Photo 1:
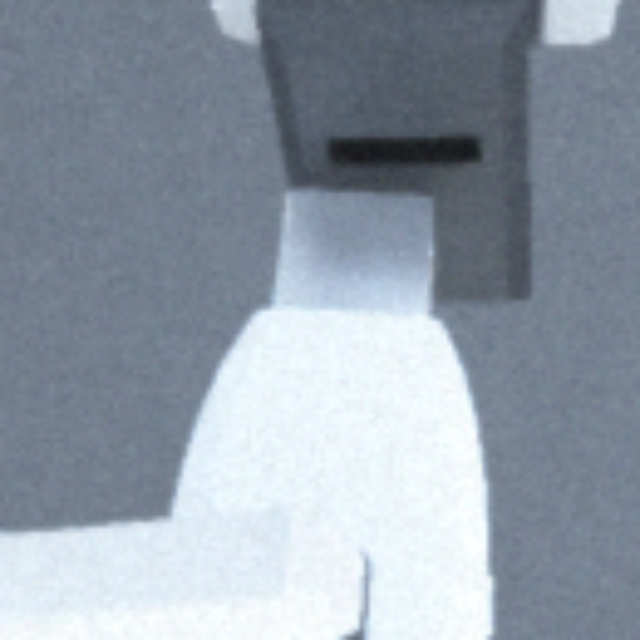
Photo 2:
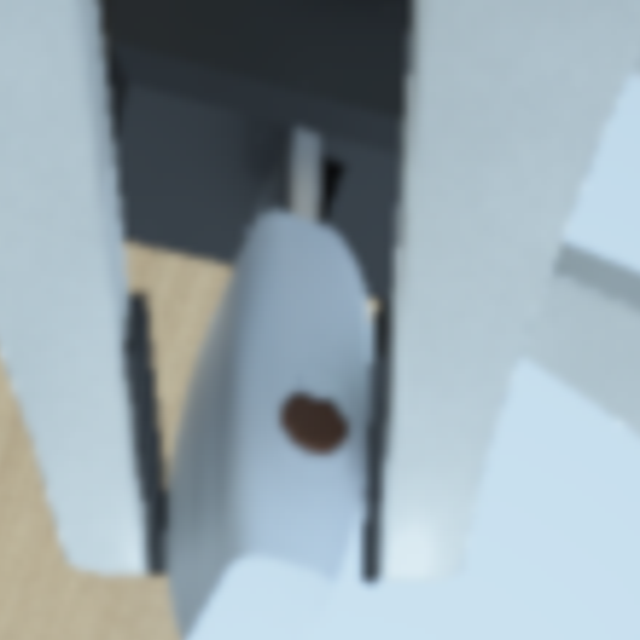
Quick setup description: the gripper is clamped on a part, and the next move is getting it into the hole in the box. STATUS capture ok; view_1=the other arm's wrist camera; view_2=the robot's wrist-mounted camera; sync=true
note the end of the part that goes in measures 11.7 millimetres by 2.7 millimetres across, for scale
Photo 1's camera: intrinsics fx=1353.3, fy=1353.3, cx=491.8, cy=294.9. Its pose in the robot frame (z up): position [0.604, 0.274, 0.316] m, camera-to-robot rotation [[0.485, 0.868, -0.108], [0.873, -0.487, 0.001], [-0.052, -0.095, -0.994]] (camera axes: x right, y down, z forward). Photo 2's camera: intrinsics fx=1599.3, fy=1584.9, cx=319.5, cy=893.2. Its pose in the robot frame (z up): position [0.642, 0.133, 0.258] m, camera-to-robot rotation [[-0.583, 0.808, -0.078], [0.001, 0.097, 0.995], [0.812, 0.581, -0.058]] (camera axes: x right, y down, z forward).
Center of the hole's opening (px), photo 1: [404, 151]
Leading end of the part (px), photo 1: [360, 203]
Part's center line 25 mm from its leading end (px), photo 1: [336, 481]
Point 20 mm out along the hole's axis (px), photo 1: [392, 355]
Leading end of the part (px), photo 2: [283, 182]
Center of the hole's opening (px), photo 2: [312, 212]
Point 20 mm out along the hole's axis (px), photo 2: [317, 369]
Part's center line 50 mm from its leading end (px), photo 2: [257, 620]
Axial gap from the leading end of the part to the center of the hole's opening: 1.8 mm
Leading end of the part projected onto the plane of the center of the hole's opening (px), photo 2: [282, 169]
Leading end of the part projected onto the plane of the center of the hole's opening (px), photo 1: [362, 187]
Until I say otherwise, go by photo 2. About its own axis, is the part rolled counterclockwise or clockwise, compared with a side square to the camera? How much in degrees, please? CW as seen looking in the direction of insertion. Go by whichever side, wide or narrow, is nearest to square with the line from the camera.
Clockwise, 19°
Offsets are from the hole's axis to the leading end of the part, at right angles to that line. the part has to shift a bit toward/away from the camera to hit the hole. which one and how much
away, 4.8 mm
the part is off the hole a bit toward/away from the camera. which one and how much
toward, 4.8 mm
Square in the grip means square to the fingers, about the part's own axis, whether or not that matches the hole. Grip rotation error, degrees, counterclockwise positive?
-22°
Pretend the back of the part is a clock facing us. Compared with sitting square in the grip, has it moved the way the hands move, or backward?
It has moved the way the hands move, 22°.
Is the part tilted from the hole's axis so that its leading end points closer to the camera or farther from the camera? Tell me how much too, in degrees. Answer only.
Farther, 2°
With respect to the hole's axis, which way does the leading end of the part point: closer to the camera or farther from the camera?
Farther
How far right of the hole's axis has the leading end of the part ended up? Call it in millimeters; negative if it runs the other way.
-2.6
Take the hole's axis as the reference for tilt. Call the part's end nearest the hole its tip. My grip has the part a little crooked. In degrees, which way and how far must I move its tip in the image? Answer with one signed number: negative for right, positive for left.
3°
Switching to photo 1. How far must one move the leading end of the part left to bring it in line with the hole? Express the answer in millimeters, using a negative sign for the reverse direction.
-3.1
